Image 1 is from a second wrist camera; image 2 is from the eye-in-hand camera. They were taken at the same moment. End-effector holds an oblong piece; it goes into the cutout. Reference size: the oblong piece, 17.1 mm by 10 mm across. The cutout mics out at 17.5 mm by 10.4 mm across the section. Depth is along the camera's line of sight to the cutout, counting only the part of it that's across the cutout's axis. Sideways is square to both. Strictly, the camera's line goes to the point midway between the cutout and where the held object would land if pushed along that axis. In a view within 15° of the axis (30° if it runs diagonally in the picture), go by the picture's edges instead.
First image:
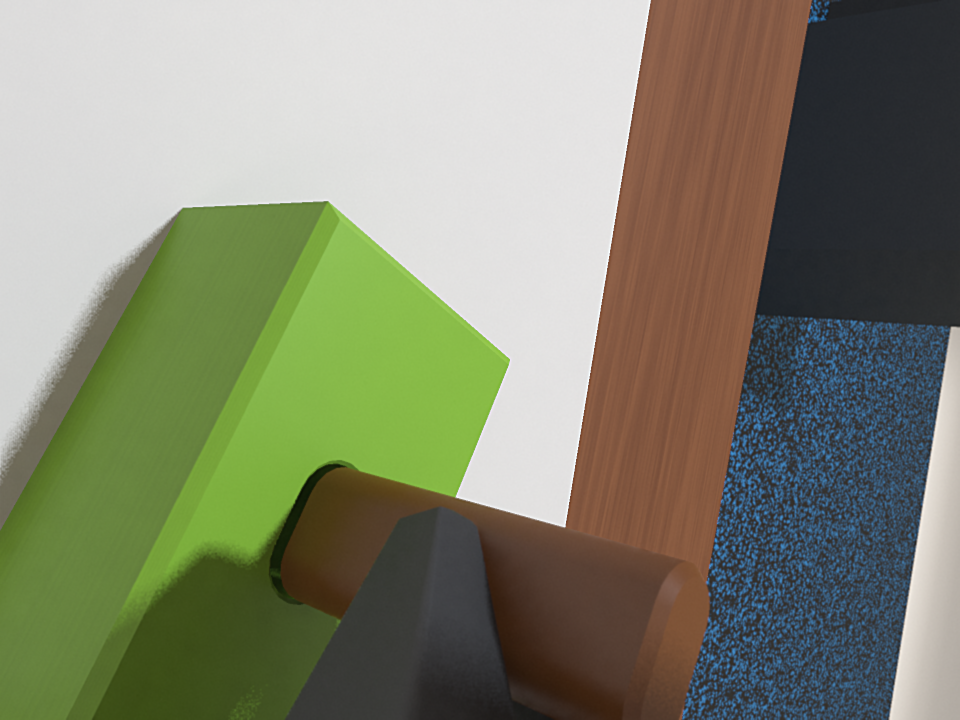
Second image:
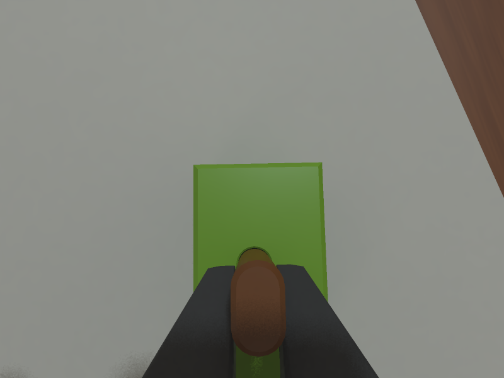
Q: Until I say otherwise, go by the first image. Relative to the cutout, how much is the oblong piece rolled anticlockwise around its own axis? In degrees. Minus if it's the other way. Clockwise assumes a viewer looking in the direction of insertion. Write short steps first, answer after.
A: Across its tip, its midline runs from (296, 588) to (345, 477)
Matched to the cutout, that would run from (296, 588) to (345, 477)
So it's rolled about 0°
=> 0
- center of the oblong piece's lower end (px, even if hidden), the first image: (321, 531)
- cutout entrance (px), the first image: (320, 531)
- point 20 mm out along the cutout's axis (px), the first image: (434, 573)
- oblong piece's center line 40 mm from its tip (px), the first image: (588, 628)
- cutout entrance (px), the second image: (254, 276)
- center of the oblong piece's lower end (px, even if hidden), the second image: (254, 276)
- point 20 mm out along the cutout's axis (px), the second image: (255, 285)
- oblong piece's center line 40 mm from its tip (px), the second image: (257, 299)
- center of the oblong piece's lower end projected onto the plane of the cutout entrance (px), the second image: (254, 276)
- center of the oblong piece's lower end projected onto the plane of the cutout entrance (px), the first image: (320, 531)
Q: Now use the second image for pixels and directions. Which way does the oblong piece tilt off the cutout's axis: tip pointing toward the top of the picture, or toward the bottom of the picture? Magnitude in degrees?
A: 0 deg
